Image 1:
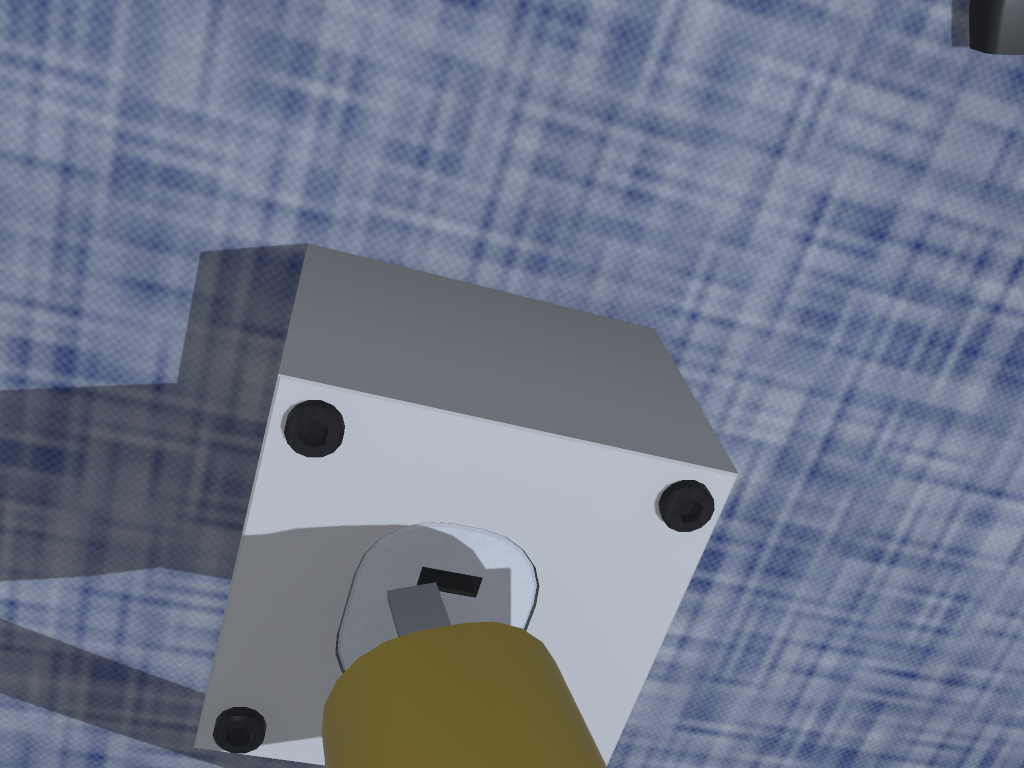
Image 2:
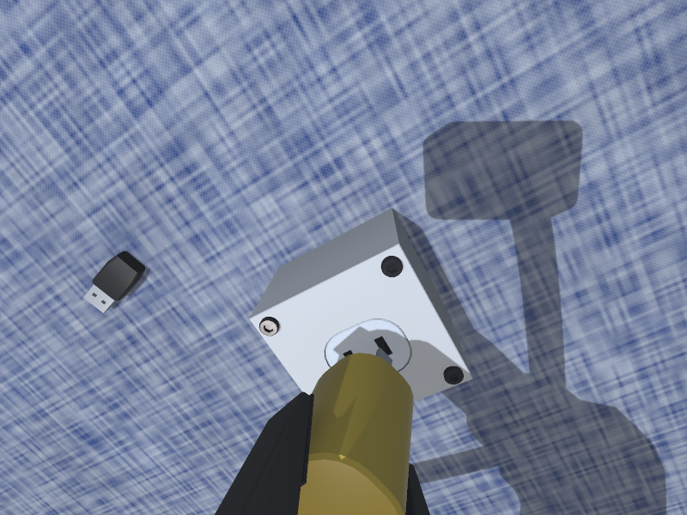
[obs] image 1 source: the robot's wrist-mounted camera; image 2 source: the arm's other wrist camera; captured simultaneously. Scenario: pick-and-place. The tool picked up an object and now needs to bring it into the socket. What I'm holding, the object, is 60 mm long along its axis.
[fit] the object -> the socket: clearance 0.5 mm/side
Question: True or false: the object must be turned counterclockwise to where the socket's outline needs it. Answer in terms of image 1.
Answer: False

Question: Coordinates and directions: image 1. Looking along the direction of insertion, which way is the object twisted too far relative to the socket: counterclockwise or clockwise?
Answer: counterclockwise

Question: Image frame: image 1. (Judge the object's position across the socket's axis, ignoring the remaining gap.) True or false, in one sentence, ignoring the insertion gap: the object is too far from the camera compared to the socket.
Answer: False, it is not too far from the camera.

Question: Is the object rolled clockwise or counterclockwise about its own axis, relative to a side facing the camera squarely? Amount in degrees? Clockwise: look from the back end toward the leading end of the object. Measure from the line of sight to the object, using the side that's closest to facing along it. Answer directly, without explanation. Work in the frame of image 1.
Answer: clockwise, 11°

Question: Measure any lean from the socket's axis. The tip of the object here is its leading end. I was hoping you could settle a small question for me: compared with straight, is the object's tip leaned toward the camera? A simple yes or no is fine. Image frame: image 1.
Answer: No

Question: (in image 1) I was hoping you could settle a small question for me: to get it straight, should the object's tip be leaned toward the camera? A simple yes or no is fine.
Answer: Yes

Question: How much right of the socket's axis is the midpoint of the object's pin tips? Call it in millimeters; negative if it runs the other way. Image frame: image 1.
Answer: -3

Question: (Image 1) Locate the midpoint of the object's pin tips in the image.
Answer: [413, 630]

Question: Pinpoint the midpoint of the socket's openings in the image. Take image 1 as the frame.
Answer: [436, 620]

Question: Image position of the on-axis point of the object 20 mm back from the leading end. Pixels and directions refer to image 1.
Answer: [446, 737]

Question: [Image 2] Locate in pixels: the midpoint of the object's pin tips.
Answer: [372, 364]

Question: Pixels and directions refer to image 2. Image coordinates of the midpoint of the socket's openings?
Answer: [367, 353]

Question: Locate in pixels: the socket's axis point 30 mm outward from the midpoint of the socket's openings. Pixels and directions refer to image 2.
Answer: [366, 415]

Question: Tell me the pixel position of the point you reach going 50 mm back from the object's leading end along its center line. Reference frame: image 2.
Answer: [340, 478]

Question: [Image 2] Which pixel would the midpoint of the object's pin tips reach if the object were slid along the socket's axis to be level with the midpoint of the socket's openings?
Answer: [372, 360]

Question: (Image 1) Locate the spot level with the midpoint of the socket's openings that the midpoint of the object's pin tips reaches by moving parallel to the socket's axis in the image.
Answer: [413, 616]

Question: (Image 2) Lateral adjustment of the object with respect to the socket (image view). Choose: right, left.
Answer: Left

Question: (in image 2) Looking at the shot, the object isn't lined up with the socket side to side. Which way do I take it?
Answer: Left
